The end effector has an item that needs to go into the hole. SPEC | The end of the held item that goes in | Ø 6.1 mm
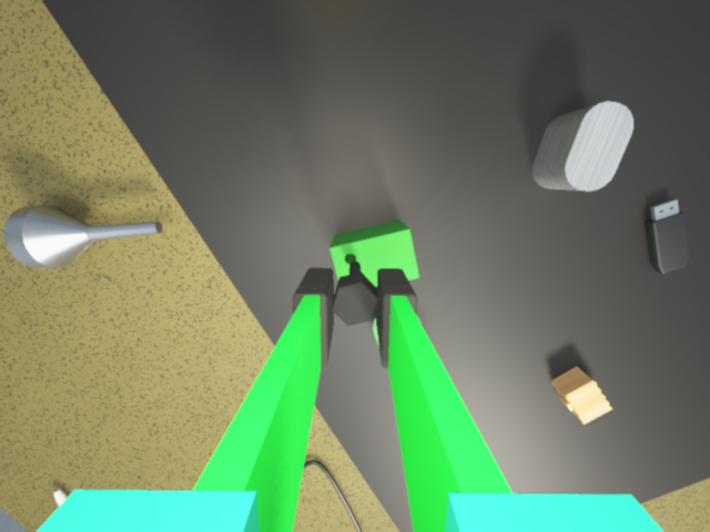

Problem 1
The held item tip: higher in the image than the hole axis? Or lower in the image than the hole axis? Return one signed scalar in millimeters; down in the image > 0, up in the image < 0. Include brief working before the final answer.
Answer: Tip at (355, 266), hole at (350, 259)
Gap along the axis ≈ 2.8 mm
Pushed straight in, it lands at (355, 265)
Its miss has a component of 6.2 px down in the image
Scale that way ≈ 1.81 px/mm
Offset = 6.2 / 1.81 = 3.4 mm
Final answer: 3.4

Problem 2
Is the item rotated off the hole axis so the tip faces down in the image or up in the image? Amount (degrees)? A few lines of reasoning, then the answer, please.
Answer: Tip at (355, 266)
50 mm back along its center line: (354, 300)
If it were straight, that would be at (354, 300)
The difference has a component of 0.0 px up in the image
At about 2.46 px/mm, that's 0.0 / 2.46 = 0.0 mm
Its rear end leans asin(0.0 / 50) = 0° that way
Final answer: 0 degrees

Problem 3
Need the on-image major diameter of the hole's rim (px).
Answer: 12 px

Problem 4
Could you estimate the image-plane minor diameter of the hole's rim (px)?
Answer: 11 px

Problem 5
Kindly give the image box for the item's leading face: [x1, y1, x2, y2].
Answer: [349, 261, 360, 272]

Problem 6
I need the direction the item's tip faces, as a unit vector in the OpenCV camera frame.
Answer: [0.00, -0.26, 0.97]
